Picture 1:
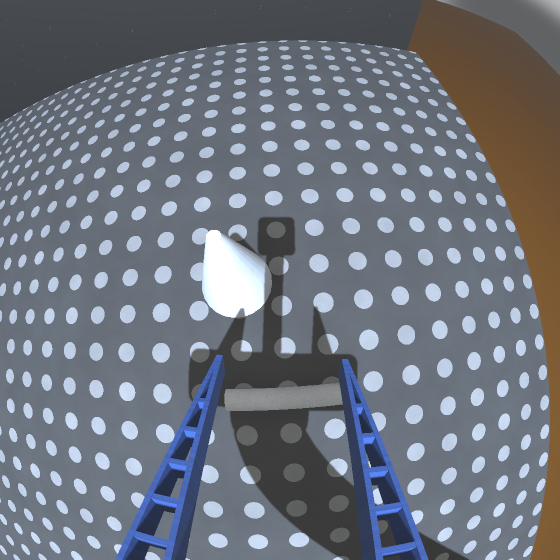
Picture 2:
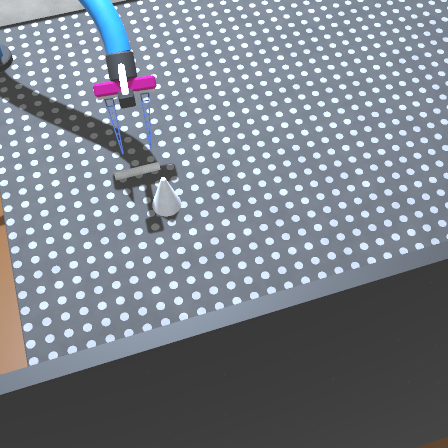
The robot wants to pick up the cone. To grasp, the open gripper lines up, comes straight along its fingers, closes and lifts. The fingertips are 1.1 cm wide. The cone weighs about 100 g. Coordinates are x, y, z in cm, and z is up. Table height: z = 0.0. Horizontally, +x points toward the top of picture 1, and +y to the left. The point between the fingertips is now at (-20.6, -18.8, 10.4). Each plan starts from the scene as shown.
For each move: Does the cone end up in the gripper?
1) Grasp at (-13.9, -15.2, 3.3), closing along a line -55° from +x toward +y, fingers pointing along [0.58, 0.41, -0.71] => Yes
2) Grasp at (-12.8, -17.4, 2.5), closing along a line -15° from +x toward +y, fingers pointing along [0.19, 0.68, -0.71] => No
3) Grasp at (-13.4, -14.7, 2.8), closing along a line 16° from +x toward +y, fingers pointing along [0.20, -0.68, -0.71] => Yes
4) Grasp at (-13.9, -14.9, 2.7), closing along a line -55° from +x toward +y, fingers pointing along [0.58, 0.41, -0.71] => Yes
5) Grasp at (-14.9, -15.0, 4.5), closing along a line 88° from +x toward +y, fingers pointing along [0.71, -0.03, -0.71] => No
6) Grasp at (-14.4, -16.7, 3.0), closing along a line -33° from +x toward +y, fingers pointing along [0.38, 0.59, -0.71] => No
